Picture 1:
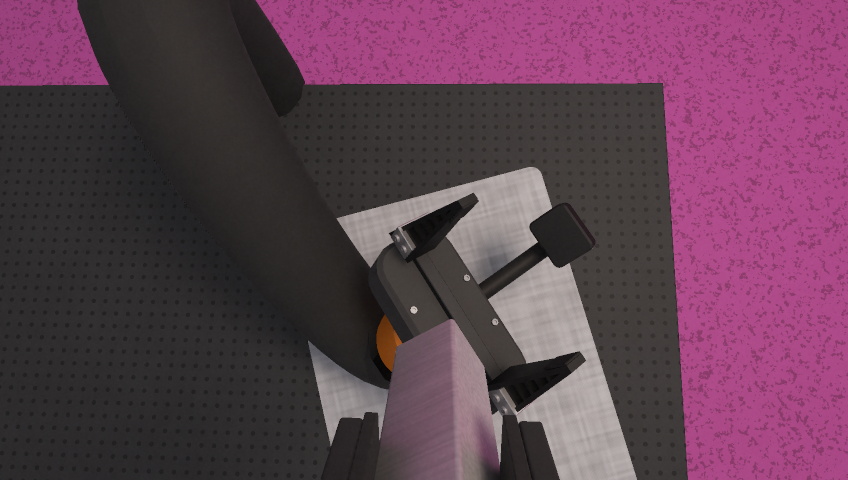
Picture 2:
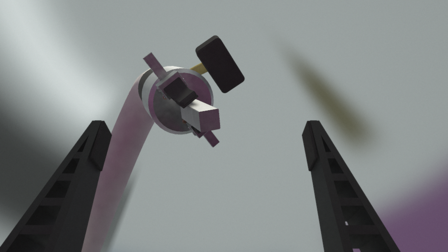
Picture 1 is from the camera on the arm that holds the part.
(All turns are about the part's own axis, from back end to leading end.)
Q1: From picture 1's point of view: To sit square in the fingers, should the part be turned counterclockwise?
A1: No
